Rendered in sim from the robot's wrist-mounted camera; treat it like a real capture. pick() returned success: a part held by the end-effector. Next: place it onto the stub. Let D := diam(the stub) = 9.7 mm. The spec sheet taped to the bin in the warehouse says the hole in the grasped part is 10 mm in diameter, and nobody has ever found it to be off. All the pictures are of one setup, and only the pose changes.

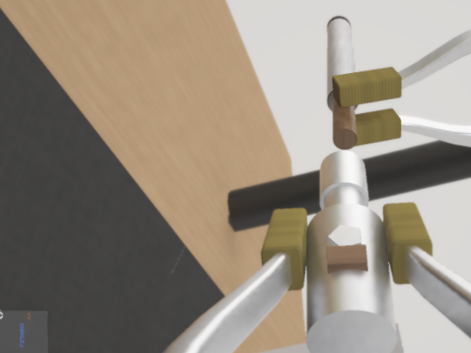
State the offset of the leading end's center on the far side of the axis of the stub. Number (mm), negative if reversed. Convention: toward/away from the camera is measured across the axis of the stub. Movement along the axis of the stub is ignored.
-1.7

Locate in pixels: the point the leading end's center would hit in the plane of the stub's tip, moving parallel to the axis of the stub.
(341, 136)

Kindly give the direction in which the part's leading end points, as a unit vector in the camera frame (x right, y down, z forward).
[-0.03, -0.55, 0.84]

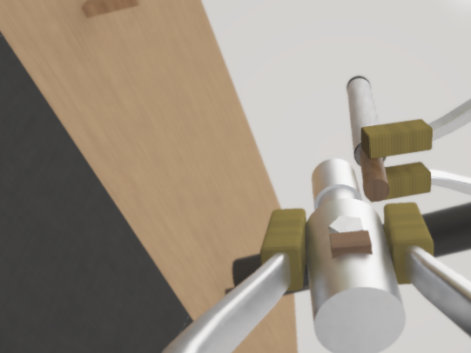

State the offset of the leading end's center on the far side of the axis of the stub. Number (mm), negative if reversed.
-10.4

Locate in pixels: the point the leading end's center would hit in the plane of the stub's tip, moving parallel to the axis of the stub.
(333, 169)

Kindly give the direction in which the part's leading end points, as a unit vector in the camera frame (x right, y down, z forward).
[-0.11, -0.43, 0.89]

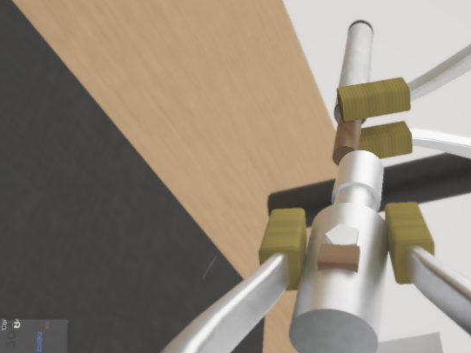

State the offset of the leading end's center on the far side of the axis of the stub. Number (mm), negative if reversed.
-1.0

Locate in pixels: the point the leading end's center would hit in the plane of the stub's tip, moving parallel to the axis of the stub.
(362, 156)

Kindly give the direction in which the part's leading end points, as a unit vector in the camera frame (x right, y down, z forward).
[0.12, -0.54, 0.83]
